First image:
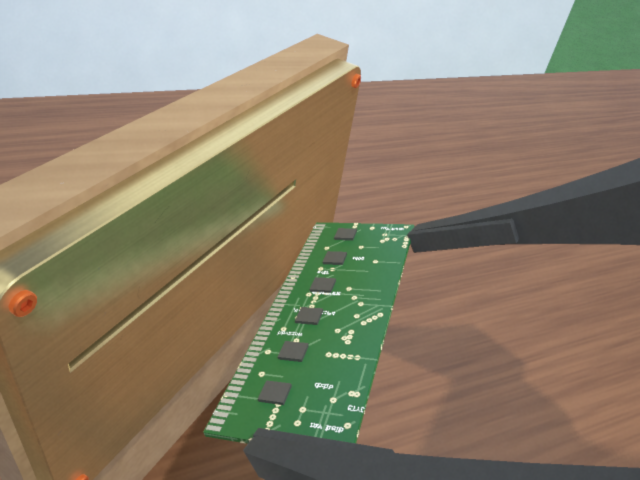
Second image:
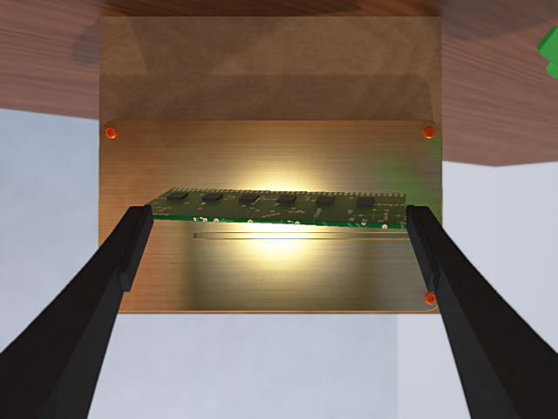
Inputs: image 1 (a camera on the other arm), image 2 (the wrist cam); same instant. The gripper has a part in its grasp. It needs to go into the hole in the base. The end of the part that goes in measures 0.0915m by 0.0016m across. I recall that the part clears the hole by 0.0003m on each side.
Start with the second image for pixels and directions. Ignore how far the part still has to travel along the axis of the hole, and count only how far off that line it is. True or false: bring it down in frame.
True
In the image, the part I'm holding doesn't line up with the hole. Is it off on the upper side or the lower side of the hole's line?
upper
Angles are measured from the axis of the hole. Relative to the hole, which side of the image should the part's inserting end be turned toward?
Left
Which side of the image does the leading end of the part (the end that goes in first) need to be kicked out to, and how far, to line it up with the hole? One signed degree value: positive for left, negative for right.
13.2°
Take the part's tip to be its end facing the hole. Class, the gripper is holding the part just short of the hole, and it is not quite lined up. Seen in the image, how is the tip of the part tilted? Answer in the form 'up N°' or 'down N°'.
up 18.0°
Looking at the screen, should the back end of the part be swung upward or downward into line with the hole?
upward
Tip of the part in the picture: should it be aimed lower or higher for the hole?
lower
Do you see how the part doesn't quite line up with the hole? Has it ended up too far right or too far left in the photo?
It's ended up too far left.
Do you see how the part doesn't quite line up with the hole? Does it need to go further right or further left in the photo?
It needs to go further right.
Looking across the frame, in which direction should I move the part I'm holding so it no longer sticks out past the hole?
To the right.
